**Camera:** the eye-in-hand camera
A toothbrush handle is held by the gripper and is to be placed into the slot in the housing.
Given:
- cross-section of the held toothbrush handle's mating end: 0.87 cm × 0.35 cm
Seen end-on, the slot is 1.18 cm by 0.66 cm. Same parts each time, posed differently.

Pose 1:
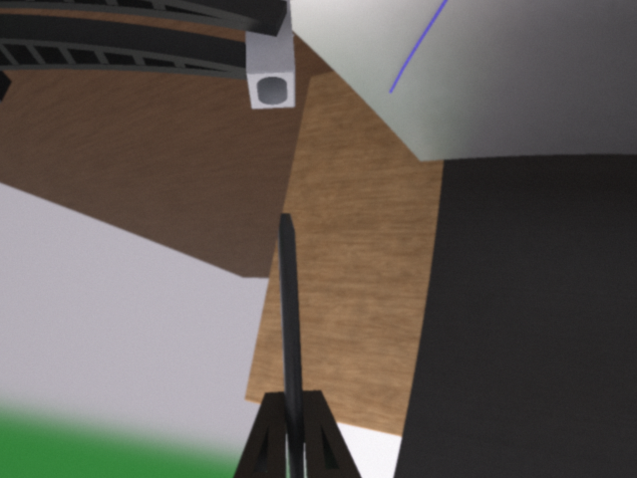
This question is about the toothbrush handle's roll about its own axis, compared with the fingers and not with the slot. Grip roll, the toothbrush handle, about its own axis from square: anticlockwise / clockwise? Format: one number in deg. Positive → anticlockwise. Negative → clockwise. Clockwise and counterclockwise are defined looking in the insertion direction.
-3
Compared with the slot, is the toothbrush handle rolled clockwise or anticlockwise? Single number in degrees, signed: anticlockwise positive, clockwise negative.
-3
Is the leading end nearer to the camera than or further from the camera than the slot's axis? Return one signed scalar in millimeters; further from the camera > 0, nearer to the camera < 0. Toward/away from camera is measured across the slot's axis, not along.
5.3

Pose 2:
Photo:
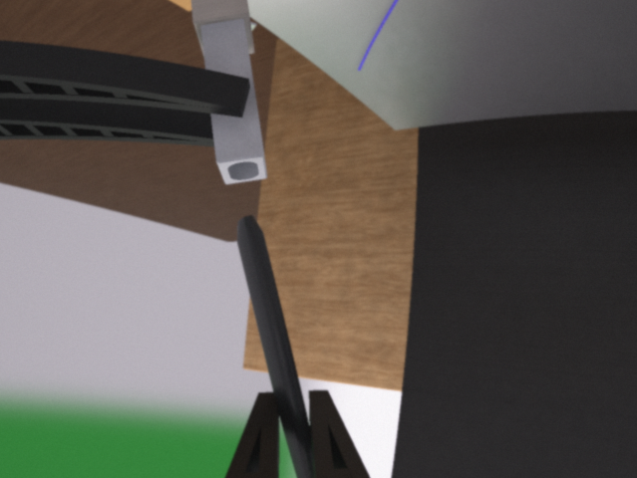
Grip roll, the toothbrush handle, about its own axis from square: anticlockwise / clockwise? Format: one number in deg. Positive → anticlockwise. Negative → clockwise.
-27
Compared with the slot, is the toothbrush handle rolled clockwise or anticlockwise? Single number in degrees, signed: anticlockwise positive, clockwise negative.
-26
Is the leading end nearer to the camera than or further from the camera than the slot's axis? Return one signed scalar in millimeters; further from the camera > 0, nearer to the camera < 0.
-8.5

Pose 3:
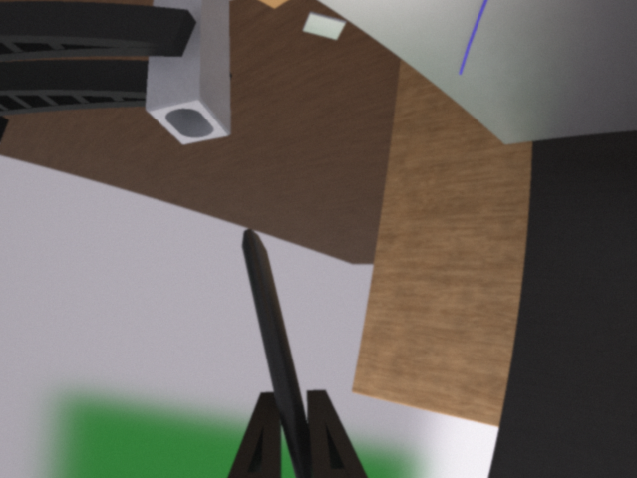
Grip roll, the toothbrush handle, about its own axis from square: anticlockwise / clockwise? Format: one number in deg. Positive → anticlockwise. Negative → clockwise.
23
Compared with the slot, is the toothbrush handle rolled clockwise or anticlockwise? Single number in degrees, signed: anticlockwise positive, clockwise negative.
8
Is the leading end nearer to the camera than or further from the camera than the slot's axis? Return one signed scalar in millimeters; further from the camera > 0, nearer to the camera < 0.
30.3

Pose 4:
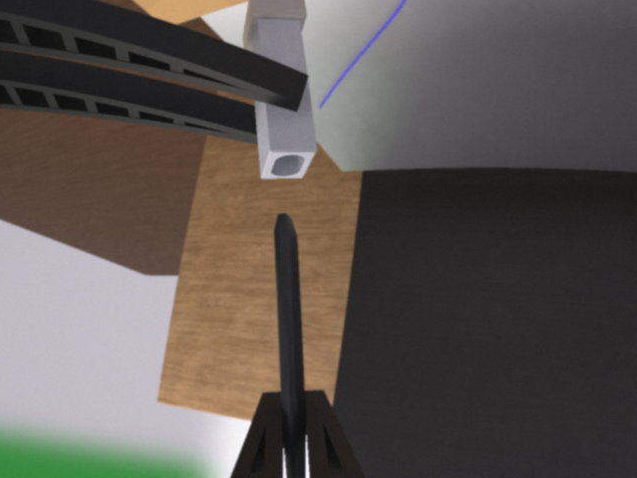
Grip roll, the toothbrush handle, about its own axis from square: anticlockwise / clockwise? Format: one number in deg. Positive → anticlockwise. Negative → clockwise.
16
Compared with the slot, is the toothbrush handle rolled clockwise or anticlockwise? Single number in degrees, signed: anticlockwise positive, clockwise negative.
27
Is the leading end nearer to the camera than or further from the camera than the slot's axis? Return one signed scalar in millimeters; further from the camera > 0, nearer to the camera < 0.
-2.2
